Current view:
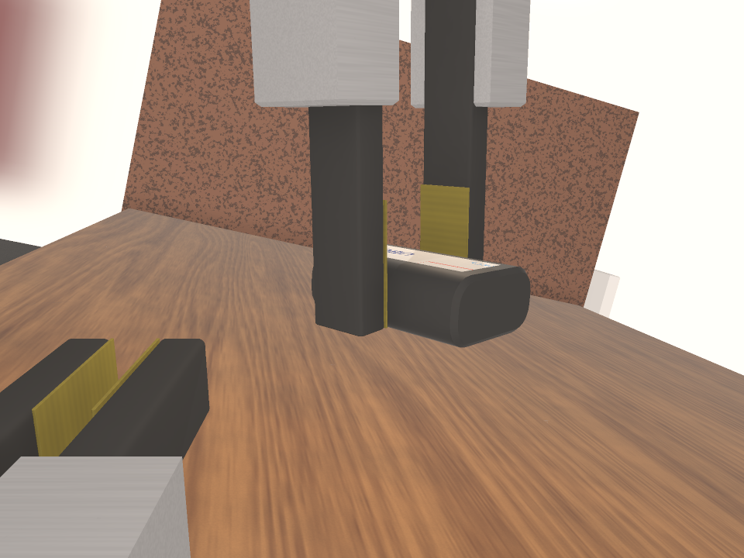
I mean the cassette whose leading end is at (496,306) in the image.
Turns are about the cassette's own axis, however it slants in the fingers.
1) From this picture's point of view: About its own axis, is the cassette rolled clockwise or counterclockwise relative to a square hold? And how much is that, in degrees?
4 deg clockwise
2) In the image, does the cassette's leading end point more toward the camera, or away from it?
Toward
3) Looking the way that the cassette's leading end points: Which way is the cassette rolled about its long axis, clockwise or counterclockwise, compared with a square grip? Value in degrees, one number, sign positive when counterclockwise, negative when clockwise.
+4
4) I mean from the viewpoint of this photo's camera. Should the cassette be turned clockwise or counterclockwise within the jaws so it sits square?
Counterclockwise
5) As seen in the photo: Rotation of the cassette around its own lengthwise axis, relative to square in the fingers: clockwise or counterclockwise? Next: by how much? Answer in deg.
4 deg clockwise
